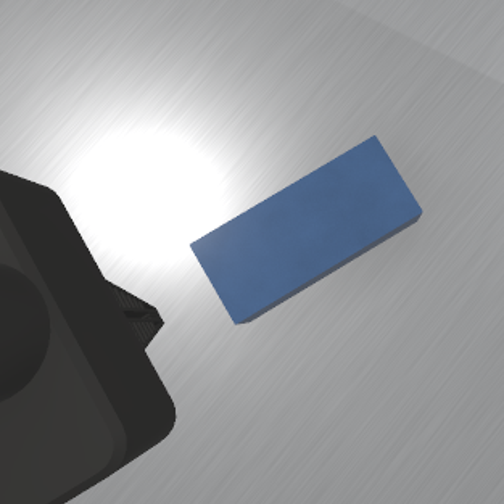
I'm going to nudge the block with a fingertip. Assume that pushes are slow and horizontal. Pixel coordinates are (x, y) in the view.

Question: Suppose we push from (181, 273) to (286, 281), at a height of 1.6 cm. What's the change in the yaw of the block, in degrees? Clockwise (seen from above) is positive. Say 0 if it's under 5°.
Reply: -12
